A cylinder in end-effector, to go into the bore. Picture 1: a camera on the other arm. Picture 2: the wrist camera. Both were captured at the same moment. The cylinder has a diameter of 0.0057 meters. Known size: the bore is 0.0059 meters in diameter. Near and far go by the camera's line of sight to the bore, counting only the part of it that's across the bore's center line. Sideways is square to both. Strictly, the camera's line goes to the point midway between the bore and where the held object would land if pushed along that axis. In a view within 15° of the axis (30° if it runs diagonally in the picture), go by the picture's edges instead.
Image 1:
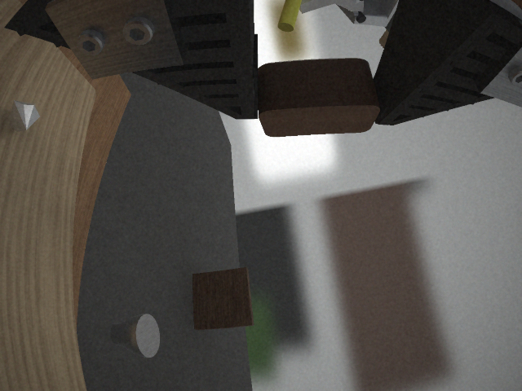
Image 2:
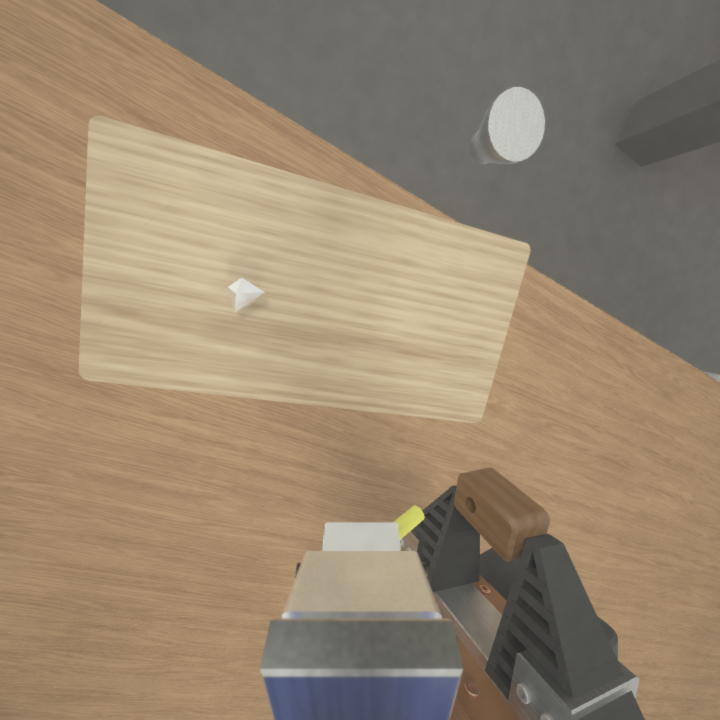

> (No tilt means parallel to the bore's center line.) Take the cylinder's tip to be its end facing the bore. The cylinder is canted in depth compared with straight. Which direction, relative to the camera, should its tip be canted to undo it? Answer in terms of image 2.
Toward the camera
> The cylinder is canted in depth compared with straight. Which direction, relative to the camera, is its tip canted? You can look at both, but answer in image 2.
Away from the camera
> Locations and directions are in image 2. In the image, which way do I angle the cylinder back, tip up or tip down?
Tip down
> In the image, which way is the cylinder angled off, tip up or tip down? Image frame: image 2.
Tip up
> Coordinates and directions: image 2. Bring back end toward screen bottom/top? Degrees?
Toward screen top, 20°
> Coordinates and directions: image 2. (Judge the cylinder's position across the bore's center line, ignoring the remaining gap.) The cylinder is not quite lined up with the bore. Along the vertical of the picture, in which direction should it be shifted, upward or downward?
Downward
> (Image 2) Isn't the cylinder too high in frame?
Yes
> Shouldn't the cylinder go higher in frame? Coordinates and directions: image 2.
No
